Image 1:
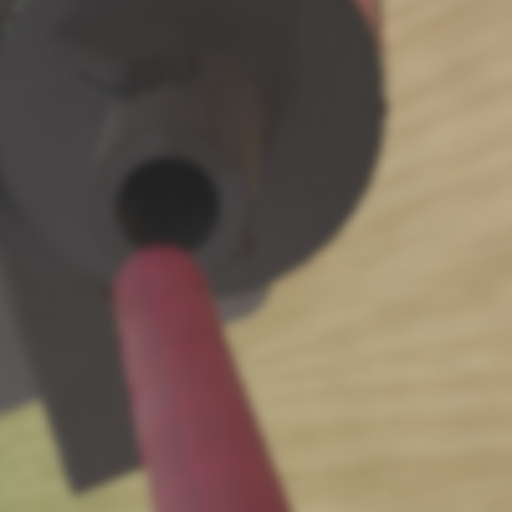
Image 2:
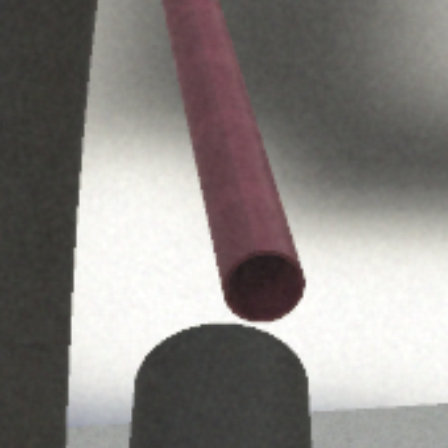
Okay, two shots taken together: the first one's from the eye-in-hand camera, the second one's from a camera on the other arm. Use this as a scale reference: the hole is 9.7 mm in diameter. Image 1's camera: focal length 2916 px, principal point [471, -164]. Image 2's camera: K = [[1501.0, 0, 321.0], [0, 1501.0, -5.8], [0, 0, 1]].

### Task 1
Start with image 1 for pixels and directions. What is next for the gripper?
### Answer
Swing the grasped piece's rear end 4° left and 10° to the far side, pivoting on its tip. Shift the grasped piece 0.9 mm left and 3.9 mm to the near side. Then slide it straight in.
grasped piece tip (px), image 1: [160, 293]
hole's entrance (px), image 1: [168, 207]
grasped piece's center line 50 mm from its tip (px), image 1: [192, 408]
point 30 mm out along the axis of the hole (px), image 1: [145, 313]
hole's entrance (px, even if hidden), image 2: [221, 387]
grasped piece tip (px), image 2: [264, 287]
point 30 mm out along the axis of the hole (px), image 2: [224, 187]
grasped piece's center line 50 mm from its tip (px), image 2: [210, 81]
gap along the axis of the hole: 12.5 mm
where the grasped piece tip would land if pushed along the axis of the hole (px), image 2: [266, 378]
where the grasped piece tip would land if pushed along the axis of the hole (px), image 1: [169, 250]
